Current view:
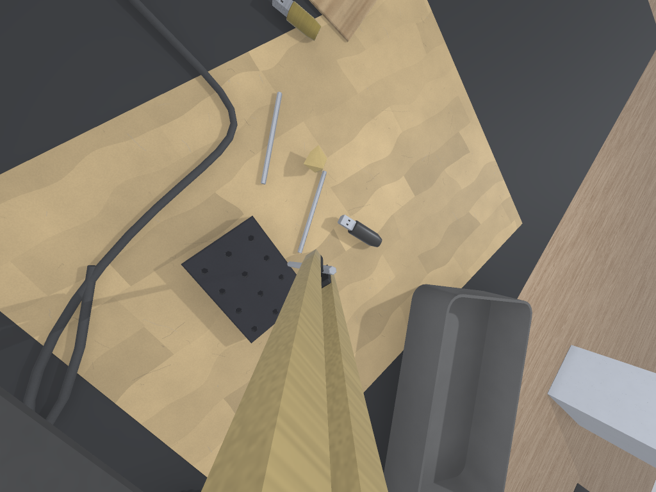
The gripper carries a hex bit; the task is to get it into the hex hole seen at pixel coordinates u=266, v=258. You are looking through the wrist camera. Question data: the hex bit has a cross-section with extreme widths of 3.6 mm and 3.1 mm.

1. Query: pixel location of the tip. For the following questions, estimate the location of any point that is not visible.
(289, 264)
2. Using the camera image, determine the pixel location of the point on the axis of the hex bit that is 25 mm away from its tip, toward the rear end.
(301, 265)
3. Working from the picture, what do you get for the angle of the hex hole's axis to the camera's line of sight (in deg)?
10°
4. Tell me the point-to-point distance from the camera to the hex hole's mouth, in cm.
18.0 cm
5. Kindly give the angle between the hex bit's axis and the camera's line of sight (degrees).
15°
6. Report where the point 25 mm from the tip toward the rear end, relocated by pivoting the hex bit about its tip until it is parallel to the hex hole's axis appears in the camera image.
(299, 269)
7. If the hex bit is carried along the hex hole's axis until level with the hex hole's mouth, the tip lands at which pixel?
(283, 260)
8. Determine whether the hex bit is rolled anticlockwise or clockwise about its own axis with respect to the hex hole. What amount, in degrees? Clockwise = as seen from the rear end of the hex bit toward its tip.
Can't tell exactly from this view: probably between 17° clockwise and 29° anticlockwise. I'd look again from closer, or from another side.
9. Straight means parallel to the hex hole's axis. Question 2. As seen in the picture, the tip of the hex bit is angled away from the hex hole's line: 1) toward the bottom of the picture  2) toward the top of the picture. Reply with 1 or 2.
1
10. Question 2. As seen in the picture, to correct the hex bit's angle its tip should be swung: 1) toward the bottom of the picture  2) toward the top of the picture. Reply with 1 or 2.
2
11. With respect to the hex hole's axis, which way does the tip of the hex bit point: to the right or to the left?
Left
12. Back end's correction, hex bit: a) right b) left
b
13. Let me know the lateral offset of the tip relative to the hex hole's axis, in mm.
12.1 mm
